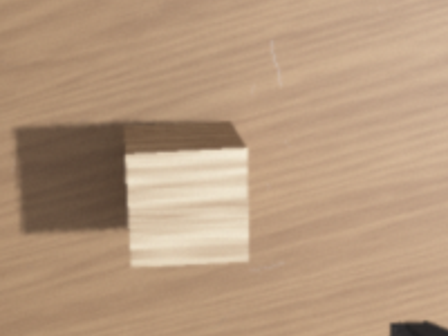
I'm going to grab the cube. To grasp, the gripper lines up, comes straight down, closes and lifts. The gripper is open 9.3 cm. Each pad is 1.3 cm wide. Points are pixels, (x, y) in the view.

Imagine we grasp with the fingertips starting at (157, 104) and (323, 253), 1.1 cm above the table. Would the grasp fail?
Yes
